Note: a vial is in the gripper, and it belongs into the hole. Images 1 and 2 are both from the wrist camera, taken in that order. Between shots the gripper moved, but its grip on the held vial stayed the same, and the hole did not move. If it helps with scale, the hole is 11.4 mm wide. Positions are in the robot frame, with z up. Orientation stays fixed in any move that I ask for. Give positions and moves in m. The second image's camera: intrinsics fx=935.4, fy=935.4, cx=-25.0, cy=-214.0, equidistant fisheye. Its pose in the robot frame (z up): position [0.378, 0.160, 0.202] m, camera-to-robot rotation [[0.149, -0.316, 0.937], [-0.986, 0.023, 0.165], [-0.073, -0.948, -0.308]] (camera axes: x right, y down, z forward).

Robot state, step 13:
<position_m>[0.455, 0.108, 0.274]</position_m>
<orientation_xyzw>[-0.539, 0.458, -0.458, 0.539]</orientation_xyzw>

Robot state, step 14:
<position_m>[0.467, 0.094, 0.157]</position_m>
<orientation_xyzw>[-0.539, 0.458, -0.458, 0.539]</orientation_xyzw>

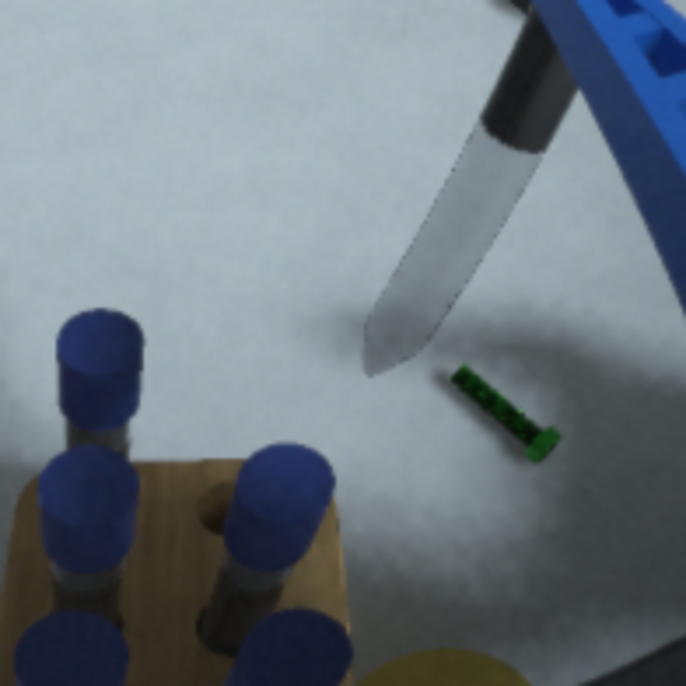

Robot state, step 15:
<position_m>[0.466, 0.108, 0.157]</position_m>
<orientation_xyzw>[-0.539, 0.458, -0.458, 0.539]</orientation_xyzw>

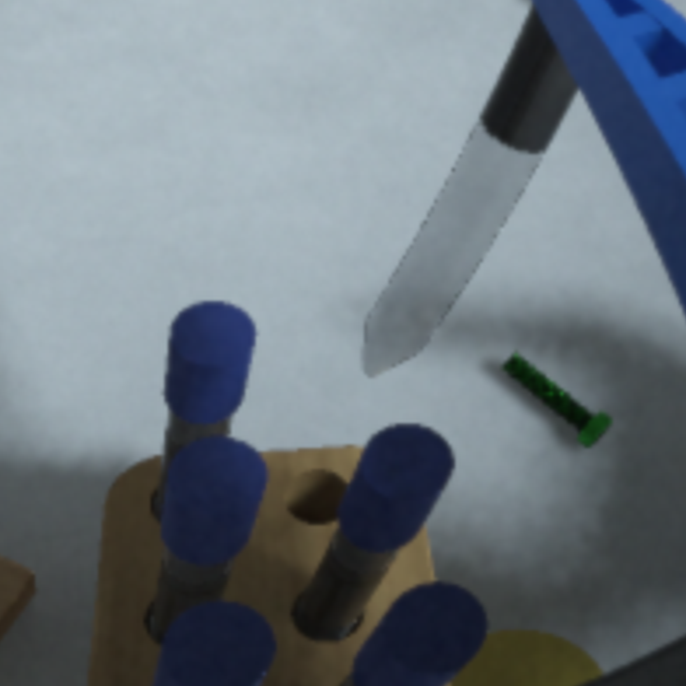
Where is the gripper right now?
[0.466, 0.108, 0.157]
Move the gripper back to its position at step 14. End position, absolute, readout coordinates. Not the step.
[0.467, 0.094, 0.157]
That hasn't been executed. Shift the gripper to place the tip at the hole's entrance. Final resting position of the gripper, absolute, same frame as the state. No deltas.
[0.465, 0.109, 0.120]
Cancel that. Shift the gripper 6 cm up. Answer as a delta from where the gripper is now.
[0.000, 0.000, 0.060]
